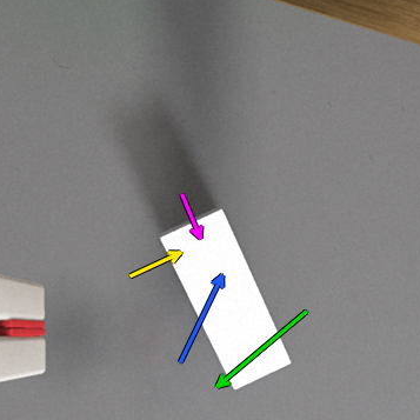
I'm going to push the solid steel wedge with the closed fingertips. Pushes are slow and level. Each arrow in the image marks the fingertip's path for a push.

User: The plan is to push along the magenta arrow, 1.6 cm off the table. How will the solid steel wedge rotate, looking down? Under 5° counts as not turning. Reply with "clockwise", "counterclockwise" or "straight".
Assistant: straight
